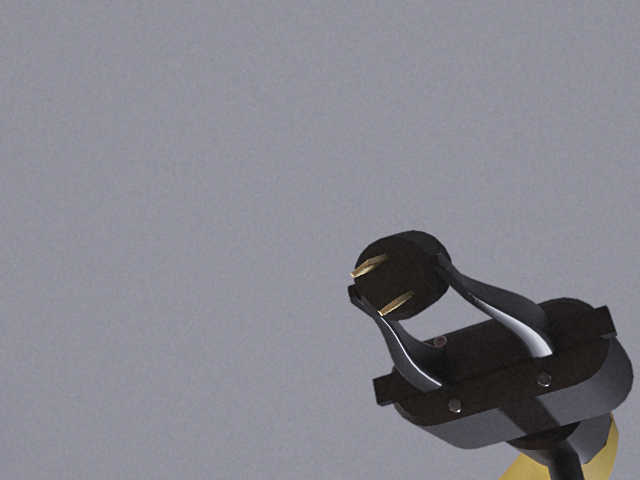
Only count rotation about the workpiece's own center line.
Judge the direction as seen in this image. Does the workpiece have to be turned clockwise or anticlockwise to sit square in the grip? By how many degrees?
clockwise, 17°
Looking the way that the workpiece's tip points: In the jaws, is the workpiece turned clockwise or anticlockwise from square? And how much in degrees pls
clockwise, 17°
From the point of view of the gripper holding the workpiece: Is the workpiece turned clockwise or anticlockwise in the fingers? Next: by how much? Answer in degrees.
clockwise, 17°
